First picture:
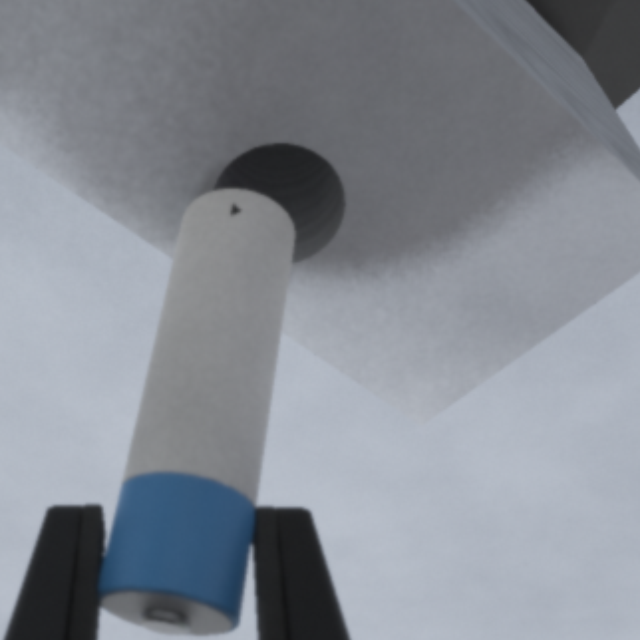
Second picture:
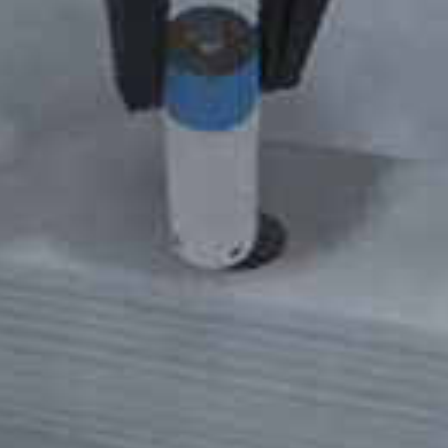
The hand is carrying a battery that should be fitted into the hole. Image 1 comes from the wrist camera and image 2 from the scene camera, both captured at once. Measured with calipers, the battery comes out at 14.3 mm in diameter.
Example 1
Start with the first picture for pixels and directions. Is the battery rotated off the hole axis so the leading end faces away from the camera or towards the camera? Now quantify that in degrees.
towards, 16°
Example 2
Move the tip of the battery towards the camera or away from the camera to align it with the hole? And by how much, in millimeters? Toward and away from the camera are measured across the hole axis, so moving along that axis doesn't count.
towards, 1 mm
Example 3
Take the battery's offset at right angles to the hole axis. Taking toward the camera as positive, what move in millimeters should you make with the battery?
1 mm
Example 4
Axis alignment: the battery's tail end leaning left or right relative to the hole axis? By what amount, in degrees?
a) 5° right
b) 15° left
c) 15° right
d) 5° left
d
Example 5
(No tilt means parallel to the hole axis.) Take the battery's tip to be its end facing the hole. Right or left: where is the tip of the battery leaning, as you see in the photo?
right
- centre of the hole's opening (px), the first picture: [277, 208]
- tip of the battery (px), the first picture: [238, 230]
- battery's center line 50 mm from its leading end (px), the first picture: [166, 615]
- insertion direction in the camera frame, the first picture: [0.10, -0.72, 0.68]
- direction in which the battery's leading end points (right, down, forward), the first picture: [0.17, -0.88, 0.45]
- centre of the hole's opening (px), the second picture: [237, 238]
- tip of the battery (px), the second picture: [214, 233]
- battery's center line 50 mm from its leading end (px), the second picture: [208, 41]
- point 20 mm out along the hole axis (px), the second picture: [234, 146]
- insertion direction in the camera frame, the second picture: [0.04, 0.76, 0.65]
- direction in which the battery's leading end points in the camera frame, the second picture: [0.02, 0.55, 0.84]
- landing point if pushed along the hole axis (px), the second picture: [214, 249]
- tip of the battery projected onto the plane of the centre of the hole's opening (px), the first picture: [239, 215]
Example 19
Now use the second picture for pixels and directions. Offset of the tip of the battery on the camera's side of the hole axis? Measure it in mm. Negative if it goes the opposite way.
+3
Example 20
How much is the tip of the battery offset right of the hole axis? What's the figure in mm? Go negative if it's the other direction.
-4
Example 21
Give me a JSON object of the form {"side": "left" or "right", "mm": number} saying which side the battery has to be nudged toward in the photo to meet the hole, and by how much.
{"side": "right", "mm": 4}
